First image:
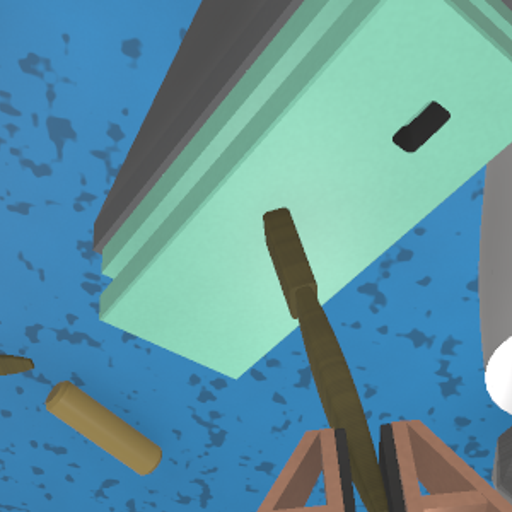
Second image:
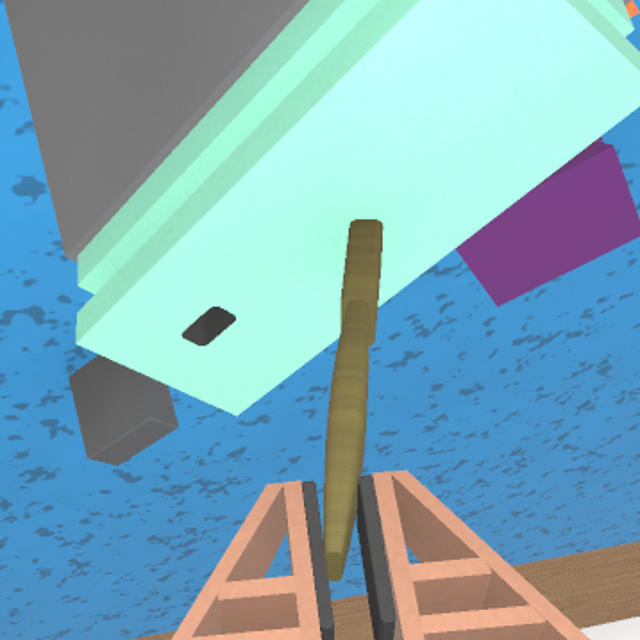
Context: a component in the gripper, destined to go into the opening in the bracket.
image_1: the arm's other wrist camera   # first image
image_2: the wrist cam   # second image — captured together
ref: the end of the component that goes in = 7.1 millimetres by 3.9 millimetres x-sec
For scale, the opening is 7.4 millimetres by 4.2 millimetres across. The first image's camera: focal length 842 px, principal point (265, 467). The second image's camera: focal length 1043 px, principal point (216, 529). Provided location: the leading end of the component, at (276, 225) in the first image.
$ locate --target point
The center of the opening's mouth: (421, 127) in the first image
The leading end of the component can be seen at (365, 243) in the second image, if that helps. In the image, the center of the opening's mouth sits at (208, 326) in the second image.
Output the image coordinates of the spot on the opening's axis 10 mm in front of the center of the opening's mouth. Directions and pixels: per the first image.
(434, 179)

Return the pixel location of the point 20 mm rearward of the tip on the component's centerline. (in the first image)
(317, 338)

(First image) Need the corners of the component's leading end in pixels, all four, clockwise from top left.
(261, 212), (288, 204), (291, 238), (265, 245)

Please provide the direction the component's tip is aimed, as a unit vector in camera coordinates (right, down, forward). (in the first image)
[-0.26, -0.87, 0.43]

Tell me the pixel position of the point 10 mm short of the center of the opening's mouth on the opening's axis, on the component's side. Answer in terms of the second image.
(212, 387)

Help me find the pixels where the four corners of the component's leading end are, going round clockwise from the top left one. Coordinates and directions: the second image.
(349, 217), (383, 218), (381, 267), (349, 266)

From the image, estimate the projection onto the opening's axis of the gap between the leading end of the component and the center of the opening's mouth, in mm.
0.8

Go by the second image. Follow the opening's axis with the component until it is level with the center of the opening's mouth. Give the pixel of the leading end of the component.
(365, 238)

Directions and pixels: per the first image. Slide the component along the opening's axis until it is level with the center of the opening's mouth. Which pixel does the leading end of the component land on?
(276, 222)

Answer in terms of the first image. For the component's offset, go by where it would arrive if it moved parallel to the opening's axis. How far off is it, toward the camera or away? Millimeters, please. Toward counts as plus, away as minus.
-10.0 mm

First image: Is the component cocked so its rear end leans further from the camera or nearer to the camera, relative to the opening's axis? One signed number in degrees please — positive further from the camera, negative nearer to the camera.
+8

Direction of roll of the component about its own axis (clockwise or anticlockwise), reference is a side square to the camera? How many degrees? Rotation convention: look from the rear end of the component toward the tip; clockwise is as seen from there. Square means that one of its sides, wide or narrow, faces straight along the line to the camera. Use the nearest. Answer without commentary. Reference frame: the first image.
10 degrees clockwise

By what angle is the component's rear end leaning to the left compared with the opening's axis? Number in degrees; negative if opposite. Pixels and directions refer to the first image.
-10

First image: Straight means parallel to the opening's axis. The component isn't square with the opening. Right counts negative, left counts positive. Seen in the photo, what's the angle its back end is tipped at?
-10°

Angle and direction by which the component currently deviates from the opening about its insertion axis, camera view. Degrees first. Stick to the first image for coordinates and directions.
44° counterclockwise

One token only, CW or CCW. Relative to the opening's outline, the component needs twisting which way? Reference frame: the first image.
CW
